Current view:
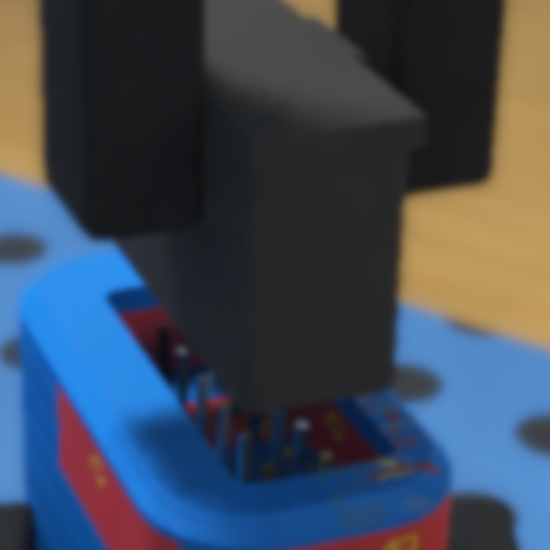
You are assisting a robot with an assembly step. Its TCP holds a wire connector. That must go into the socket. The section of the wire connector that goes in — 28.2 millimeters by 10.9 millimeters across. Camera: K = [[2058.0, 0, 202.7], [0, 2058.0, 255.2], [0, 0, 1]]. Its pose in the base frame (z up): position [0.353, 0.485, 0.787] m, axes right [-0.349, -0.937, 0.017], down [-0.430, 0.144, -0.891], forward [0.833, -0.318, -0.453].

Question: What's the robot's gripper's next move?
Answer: It's lined up and straight, so slide it straight in.

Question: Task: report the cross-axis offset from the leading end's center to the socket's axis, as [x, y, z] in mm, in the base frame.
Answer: [0.0, 0.0, 0.0]

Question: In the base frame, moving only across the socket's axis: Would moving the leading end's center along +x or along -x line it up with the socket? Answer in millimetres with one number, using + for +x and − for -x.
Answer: 0

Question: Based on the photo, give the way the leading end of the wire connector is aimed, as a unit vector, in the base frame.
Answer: [-0.01, 0.00, -1.00]

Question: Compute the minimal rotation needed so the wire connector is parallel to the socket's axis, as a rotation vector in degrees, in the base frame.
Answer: [0, 0, 0]

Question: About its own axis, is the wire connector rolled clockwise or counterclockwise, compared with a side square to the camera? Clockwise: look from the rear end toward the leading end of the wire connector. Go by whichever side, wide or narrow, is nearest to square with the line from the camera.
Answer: Counterclockwise
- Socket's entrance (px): (240, 368)
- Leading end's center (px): (242, 308)
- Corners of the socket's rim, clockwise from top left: (100, 292), (242, 269), (402, 455), (239, 487)
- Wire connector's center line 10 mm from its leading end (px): (245, 176)
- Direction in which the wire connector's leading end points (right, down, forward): [-0.01, 0.90, 0.44]
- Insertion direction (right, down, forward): [-0.01, 0.90, 0.44]
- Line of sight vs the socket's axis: 61 degrees
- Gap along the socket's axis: 5 mm
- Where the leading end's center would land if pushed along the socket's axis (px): (240, 368)
